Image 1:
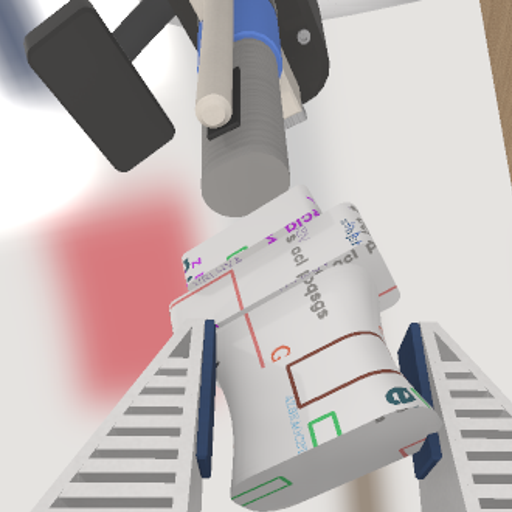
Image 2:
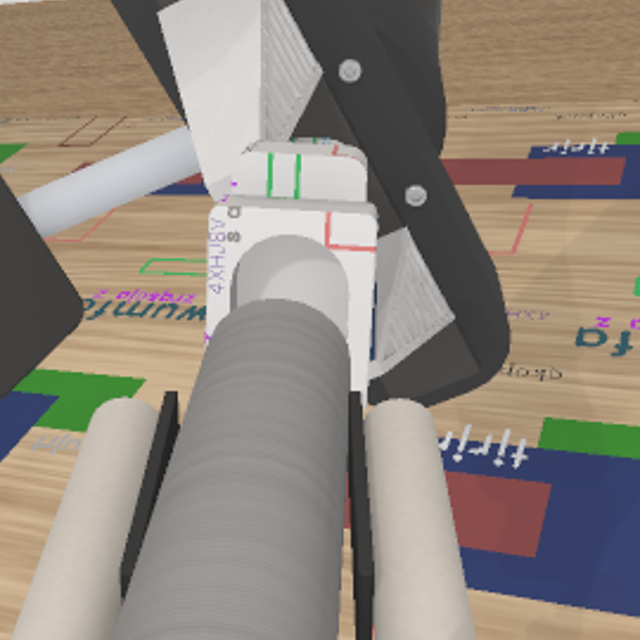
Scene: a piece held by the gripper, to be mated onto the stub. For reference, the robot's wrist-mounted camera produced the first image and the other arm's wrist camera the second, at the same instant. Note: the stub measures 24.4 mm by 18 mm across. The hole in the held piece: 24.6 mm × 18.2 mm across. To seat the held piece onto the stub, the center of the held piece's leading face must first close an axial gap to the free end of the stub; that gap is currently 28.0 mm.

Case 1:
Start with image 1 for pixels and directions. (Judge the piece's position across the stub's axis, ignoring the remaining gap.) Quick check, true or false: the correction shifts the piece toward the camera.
False
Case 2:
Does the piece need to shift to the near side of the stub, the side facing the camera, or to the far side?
far
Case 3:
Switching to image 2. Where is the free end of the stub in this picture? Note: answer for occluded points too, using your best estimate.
(278, 385)
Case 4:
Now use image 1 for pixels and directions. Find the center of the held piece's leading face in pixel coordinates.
(266, 255)
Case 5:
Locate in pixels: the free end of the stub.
(245, 187)
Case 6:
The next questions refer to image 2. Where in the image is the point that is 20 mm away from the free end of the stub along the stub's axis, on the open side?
(292, 308)
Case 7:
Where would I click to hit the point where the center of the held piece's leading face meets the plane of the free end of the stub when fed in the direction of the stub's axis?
(268, 419)
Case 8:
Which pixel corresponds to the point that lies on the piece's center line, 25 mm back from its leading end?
(300, 269)
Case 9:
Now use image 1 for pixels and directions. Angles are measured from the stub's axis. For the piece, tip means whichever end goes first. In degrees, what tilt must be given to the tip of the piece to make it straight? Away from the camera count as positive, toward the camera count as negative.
-5°
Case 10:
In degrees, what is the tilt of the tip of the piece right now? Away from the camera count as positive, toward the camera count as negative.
+5°
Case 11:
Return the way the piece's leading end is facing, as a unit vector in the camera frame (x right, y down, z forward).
[-0.23, -0.78, 0.58]
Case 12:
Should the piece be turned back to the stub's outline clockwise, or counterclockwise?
clockwise
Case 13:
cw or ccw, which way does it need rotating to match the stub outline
cw
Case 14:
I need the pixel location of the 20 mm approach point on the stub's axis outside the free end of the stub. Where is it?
(248, 241)
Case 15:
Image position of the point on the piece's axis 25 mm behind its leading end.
(292, 335)
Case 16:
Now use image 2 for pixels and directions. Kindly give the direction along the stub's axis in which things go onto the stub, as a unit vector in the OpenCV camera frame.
[-0.06, 0.37, -0.93]
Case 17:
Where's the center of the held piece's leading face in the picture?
(288, 312)
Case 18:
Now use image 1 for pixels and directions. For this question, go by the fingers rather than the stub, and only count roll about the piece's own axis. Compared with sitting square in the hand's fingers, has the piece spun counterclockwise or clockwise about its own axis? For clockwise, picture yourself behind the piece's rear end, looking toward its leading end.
counterclockwise
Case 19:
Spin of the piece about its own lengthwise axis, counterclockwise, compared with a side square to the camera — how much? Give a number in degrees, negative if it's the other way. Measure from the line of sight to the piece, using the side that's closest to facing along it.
15
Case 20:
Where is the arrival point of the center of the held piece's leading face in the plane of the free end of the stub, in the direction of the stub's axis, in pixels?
(260, 175)
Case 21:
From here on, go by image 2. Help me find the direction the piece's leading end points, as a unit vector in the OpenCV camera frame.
[-0.06, 0.19, -0.98]
